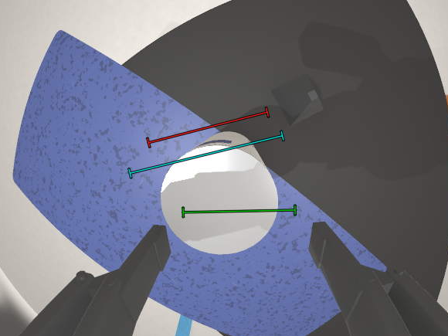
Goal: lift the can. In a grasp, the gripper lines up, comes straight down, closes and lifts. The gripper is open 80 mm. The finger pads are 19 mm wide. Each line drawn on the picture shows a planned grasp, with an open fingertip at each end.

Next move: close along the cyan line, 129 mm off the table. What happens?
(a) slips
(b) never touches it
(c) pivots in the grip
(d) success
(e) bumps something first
b
